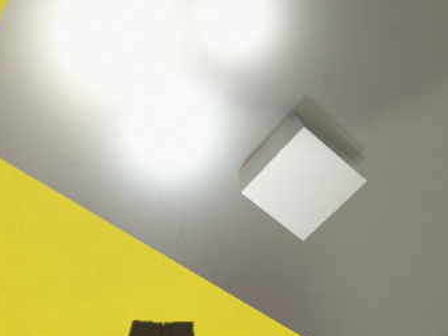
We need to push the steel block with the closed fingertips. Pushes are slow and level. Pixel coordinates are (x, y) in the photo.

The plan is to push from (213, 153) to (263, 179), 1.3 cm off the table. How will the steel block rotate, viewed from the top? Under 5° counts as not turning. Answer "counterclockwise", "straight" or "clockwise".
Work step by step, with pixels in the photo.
In the photo, it goes mostly right.
The center of mass is at (299, 176).
The push's line passes below the center of mass.
Pushing right, below the center of mass, turns it counterclockwise.
Answer: counterclockwise
